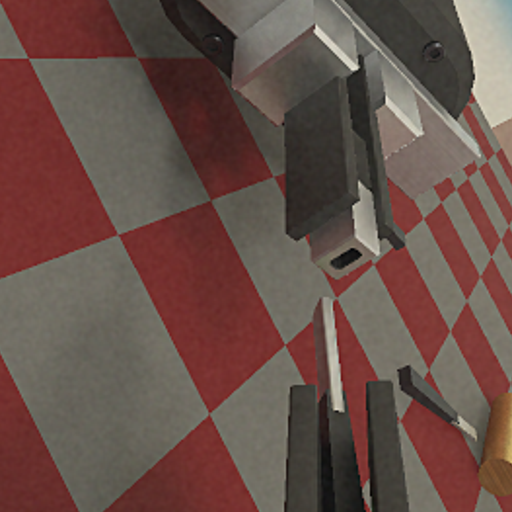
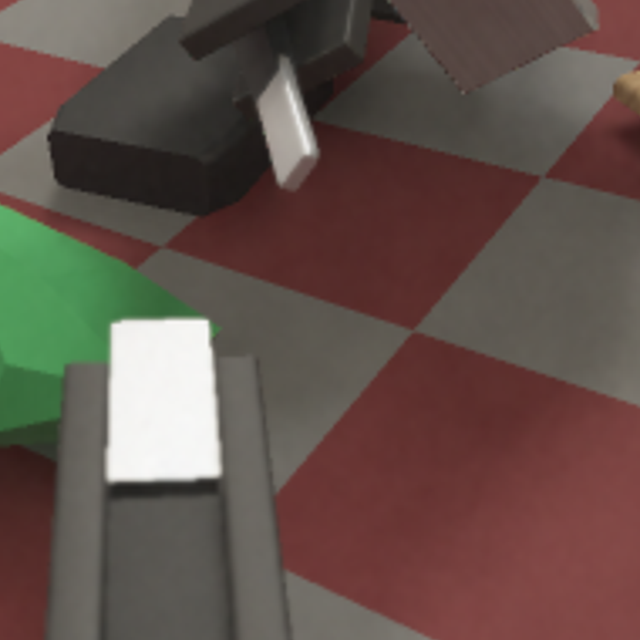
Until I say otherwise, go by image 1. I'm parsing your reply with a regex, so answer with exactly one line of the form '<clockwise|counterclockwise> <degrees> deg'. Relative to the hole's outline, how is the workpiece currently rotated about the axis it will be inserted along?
counterclockwise 33 deg
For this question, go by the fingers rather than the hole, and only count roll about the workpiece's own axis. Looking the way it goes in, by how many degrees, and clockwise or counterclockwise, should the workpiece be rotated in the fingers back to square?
It should be rotated 20° counterclockwise back to square.
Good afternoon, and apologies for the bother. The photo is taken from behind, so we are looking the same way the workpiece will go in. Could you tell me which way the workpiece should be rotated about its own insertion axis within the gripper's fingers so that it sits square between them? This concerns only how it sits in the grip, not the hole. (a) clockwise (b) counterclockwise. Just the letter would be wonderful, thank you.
b
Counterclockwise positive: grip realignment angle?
+20°
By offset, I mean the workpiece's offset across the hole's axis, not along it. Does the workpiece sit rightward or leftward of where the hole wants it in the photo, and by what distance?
Leftward, 4 mm
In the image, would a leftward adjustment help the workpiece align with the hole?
No
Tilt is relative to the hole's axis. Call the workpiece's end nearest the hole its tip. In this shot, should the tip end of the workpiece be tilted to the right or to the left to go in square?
It should be tilted to the right.
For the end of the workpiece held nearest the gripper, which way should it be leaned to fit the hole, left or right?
left
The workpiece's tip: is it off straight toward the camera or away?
Toward, by 2°.
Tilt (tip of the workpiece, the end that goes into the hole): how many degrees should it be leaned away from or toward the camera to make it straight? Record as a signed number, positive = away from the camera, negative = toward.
2°
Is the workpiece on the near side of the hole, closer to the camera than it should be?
Yes
